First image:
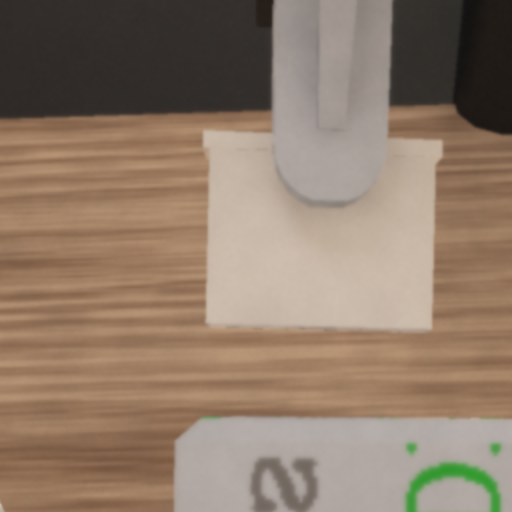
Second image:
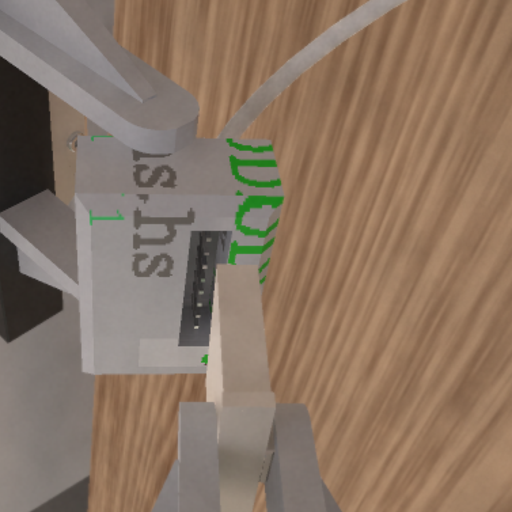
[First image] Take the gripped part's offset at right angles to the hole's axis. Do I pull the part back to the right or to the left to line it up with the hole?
right
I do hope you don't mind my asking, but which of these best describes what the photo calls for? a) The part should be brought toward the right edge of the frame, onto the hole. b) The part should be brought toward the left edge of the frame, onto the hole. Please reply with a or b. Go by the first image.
a
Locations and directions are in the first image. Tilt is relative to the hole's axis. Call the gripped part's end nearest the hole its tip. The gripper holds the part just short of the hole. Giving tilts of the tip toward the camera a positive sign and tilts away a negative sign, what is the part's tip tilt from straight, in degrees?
-3°
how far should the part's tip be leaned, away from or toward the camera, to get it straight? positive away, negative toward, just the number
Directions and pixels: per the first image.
-3°
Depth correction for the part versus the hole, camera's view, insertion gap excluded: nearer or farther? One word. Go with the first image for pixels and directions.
nearer
